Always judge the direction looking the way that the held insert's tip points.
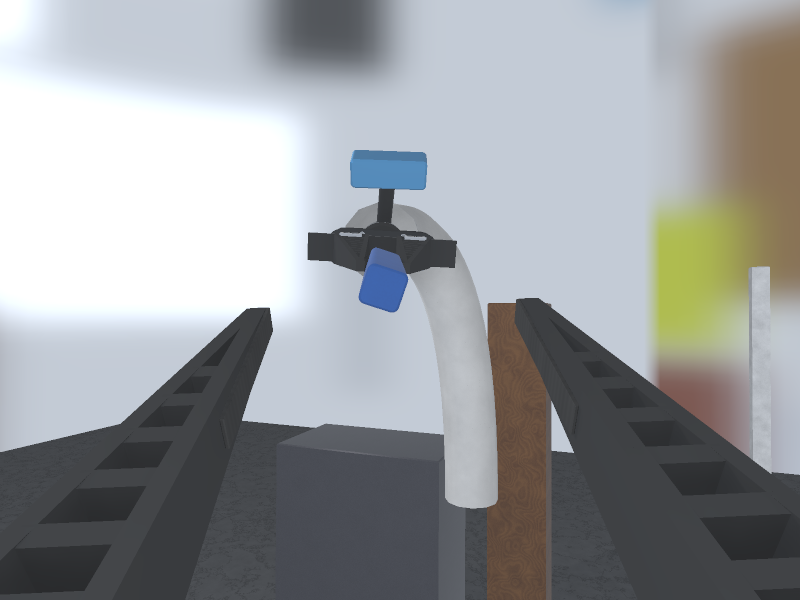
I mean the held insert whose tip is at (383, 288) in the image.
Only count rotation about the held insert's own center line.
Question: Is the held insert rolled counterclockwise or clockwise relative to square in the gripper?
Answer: counterclockwise

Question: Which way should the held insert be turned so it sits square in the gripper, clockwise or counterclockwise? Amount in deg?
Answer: clockwise, 15 degrees
